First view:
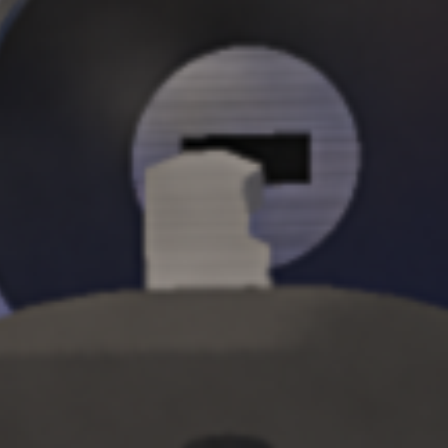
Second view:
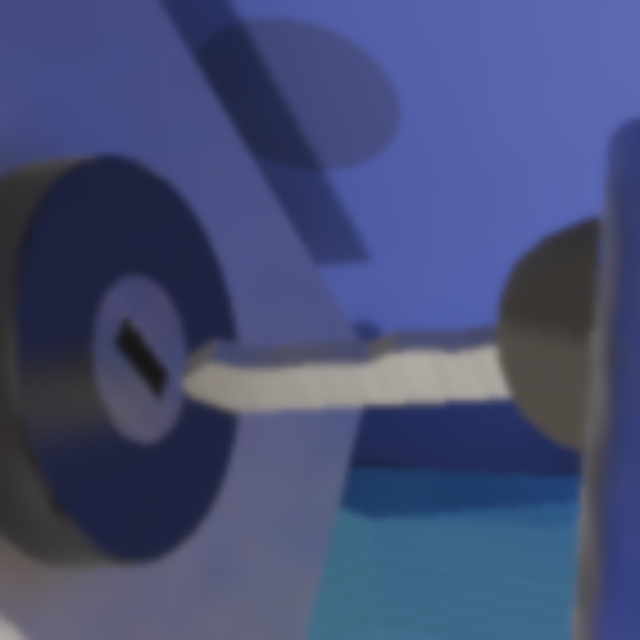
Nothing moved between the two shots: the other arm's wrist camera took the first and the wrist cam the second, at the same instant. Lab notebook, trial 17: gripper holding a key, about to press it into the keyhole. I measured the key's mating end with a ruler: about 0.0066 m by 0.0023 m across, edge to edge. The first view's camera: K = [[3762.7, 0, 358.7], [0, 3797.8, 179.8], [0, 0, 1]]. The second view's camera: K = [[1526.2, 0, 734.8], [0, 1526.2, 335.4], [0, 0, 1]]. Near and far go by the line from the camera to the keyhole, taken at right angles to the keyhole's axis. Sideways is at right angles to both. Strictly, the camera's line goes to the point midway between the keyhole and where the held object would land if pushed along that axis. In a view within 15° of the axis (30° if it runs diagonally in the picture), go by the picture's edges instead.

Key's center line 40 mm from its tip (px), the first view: (223, 432)
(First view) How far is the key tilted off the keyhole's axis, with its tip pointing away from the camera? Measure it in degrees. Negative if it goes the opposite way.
-0.2
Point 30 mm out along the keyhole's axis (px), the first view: (320, 311)
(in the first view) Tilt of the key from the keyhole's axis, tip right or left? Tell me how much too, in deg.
Right, 5.7°
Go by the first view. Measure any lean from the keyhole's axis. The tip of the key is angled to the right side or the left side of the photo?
It is angled to the right side.
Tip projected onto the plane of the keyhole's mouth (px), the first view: (201, 159)
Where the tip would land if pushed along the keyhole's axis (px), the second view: (157, 379)
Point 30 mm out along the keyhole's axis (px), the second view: (521, 327)
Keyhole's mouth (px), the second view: (142, 358)
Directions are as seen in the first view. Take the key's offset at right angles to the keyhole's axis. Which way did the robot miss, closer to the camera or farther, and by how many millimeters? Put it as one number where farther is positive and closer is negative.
-1.1 mm
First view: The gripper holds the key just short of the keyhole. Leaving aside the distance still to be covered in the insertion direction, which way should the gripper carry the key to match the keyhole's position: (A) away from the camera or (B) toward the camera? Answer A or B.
A
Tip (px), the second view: (189, 376)
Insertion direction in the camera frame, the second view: [-0.98, 0.08, 0.17]
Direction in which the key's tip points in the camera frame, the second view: [-1.00, 0.06, 0.07]
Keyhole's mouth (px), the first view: (246, 159)
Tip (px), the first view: (206, 171)
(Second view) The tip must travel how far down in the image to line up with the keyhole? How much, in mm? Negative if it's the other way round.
-1.7
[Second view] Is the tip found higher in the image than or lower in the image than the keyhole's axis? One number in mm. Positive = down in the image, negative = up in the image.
1.7
